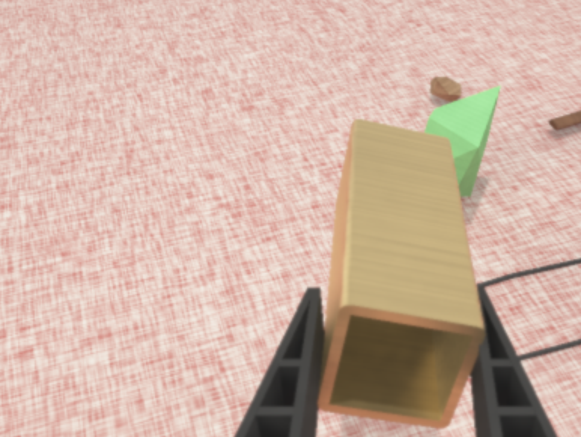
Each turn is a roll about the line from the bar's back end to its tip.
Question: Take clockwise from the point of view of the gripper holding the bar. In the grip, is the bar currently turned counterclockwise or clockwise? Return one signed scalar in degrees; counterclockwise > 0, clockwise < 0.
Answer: -13
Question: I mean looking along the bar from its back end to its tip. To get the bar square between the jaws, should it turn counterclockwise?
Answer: yes
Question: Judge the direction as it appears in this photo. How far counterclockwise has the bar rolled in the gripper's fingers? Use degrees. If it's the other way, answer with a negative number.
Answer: -13
